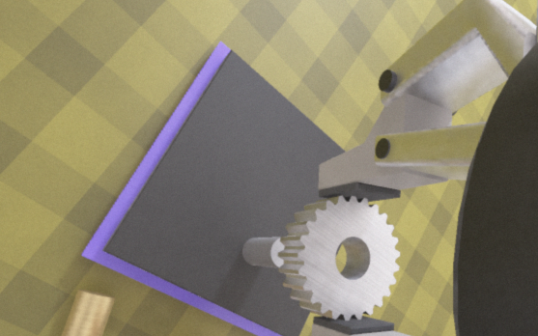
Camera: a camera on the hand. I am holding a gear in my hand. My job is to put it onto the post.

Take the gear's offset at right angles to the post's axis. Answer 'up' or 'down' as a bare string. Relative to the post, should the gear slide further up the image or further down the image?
up
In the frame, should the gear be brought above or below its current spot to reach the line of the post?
Above
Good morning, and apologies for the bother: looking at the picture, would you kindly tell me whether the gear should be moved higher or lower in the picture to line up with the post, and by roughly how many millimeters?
Higher, by 1 mm
